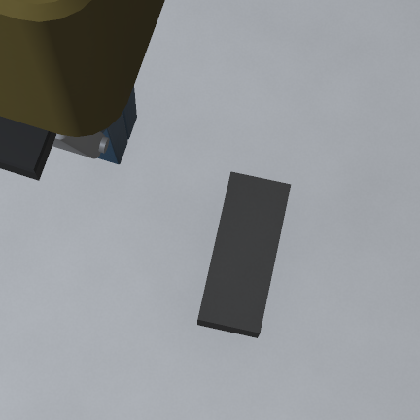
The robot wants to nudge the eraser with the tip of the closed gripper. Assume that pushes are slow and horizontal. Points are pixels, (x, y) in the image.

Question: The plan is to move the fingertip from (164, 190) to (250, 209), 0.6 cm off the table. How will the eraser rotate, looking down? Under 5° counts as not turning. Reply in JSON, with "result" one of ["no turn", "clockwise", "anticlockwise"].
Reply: {"result": "clockwise"}

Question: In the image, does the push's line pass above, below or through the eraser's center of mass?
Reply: Above it

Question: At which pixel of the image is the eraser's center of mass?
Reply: (244, 254)

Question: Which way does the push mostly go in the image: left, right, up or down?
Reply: right
